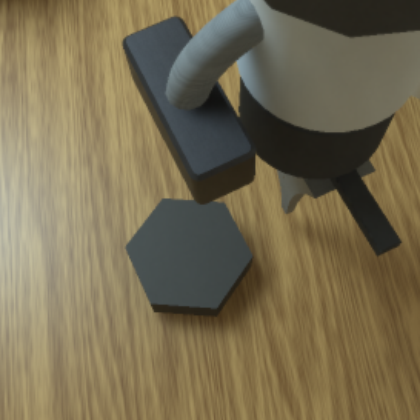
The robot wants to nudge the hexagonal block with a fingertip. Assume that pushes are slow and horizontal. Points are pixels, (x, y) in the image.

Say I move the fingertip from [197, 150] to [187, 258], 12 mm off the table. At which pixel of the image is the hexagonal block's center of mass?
[189, 256]

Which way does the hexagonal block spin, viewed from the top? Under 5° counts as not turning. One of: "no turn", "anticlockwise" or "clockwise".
no turn
